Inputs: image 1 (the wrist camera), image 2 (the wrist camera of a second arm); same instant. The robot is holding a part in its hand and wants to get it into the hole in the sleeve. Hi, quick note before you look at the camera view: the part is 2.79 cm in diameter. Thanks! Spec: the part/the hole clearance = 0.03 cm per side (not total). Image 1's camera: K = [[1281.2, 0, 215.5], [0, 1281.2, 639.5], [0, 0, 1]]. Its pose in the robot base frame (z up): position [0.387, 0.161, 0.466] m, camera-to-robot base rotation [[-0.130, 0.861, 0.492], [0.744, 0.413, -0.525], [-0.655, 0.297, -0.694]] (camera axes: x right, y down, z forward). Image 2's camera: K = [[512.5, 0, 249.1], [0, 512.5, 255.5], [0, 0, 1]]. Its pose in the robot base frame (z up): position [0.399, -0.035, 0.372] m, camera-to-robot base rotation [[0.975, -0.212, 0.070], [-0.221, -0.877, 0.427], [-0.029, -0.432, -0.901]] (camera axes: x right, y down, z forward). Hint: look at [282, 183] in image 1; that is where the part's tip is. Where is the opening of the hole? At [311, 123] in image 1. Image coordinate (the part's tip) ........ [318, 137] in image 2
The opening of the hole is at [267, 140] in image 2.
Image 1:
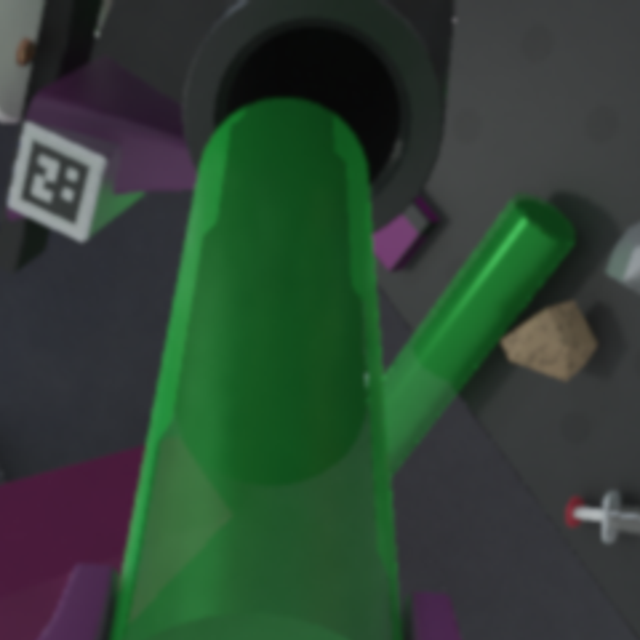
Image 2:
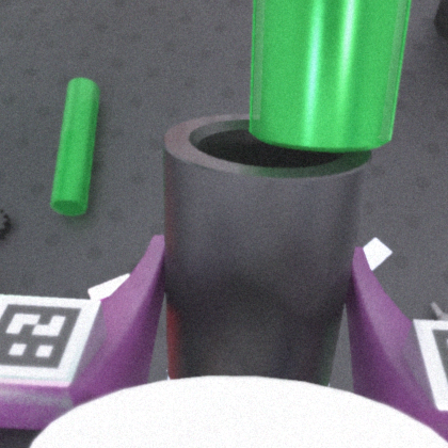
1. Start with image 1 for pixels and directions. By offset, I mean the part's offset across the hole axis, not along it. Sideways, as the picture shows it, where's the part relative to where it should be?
Too far left

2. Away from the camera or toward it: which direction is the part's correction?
Toward the camera.

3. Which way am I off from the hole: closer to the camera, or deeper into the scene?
Deeper into the scene.

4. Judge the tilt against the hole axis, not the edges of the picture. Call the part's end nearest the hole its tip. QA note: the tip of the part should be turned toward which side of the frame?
Right

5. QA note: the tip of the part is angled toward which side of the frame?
Left

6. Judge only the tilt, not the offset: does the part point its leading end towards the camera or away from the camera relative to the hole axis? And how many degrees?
Away, 2°

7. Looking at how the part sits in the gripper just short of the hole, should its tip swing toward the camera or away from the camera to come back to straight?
Its tip should swing 2° toward the camera.

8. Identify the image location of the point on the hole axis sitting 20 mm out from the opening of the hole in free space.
[296, 170]

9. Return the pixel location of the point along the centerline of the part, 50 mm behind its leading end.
[274, 324]

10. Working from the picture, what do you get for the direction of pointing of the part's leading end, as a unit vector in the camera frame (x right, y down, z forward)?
[0.06, -0.65, 0.76]

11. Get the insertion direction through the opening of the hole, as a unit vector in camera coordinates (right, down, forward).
[0.16, -0.65, 0.74]

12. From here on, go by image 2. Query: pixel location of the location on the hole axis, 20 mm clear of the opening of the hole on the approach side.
[276, 34]

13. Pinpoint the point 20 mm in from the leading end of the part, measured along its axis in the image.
[328, 28]

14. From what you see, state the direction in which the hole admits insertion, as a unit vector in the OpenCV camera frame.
[-0.06, 0.87, 0.49]

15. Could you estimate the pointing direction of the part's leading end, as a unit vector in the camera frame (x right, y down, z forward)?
[-0.03, 0.91, 0.41]

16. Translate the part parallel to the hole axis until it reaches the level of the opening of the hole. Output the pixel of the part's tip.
[317, 145]

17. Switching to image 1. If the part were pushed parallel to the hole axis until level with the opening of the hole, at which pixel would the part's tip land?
[284, 179]
